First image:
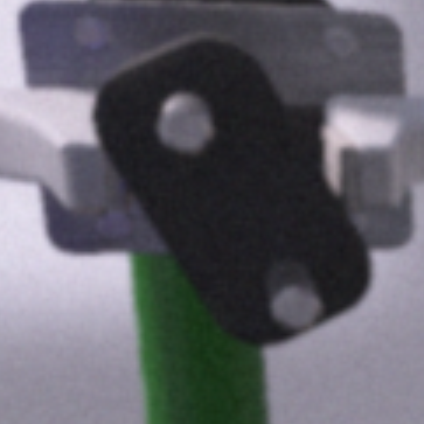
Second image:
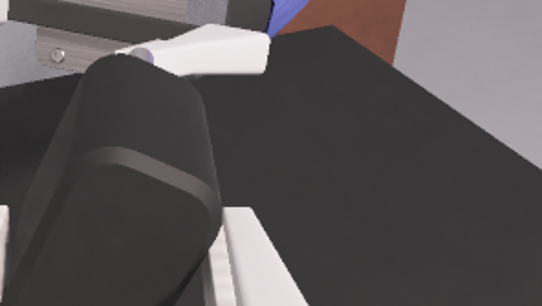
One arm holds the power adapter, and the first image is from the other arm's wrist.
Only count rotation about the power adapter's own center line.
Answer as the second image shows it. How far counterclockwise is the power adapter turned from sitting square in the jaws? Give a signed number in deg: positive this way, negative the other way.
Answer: -26
